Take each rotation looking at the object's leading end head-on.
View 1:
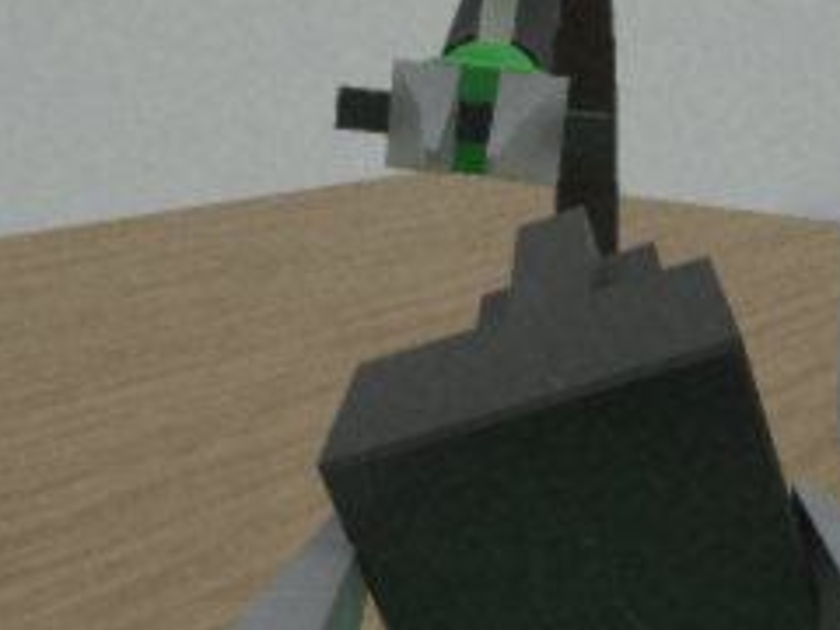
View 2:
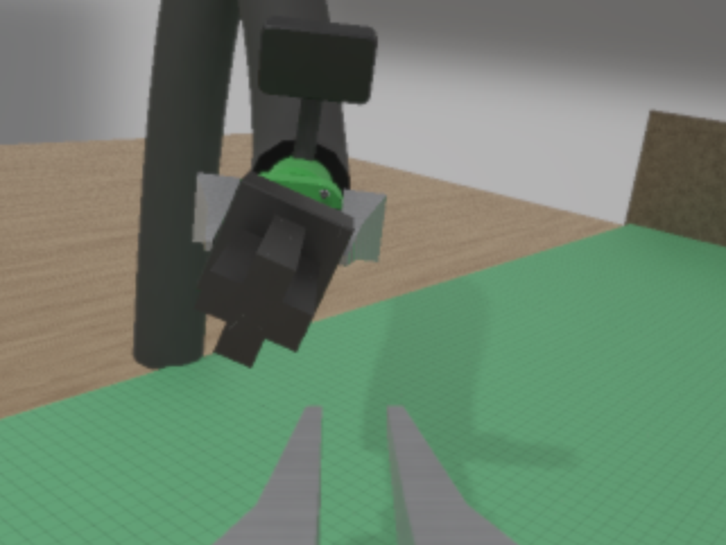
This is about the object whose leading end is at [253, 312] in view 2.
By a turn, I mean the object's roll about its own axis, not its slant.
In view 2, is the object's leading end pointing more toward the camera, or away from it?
toward

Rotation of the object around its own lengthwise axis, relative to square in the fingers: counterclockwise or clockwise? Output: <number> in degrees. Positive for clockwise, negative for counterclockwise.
18

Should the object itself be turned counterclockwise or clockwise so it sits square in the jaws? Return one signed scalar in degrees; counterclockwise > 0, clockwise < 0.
18
